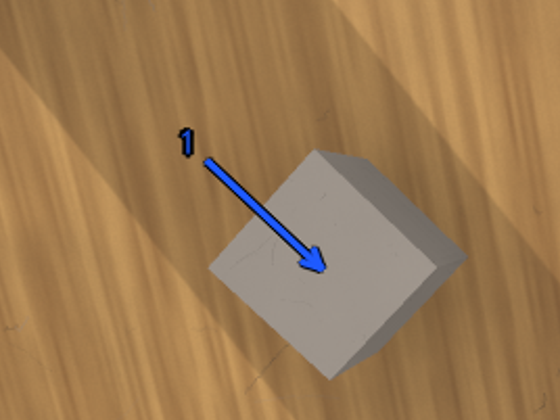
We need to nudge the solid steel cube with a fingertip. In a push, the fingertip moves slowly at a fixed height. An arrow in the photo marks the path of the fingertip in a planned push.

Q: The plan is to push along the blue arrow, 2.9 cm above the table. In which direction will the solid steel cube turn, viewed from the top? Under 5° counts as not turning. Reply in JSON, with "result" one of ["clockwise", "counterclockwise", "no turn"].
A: {"result": "counterclockwise"}
